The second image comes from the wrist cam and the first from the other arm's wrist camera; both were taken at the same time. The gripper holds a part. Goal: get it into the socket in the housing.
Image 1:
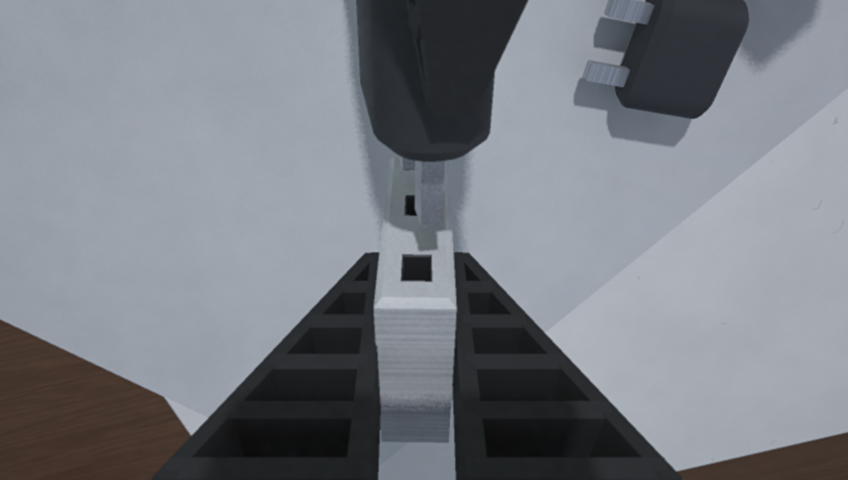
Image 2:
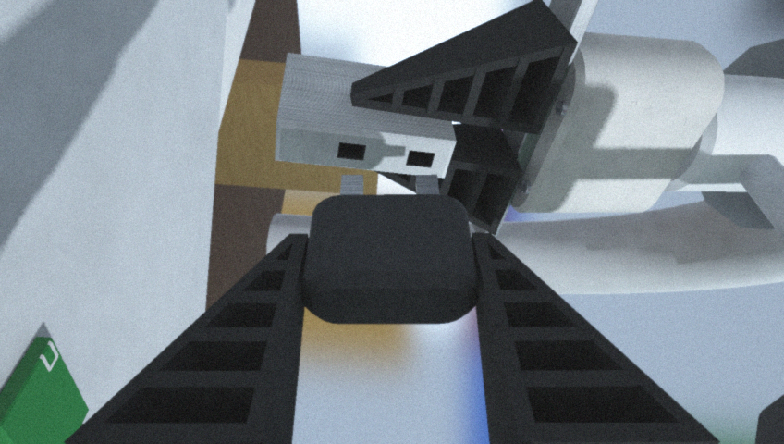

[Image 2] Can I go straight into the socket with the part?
No. Tilt the part's back end 3° right, pivoting on its tip. Twist it 10° clockwise, as seen from its back end. Then push it straight in.
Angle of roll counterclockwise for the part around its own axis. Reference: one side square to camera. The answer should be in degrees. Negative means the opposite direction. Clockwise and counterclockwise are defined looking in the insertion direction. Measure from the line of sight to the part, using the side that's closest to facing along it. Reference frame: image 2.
0
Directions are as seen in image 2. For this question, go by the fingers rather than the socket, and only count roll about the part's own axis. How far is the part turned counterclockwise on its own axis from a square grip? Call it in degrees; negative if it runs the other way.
0
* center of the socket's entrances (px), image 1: (417, 234)
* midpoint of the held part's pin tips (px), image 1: (418, 189)
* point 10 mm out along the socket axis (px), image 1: (417, 194)
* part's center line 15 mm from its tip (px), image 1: (418, 118)
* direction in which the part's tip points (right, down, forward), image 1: [-0.01, 0.83, 0.55]
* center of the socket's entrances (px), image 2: (386, 155)
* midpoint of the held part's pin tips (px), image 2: (389, 178)
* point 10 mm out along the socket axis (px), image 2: (387, 175)
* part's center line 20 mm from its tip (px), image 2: (389, 225)
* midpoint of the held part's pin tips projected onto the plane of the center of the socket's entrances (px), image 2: (387, 155)
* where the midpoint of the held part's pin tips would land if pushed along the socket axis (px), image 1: (418, 235)
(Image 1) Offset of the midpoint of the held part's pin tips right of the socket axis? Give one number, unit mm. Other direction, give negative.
+0.1
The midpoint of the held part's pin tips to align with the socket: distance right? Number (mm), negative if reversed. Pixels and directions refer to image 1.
-0.1
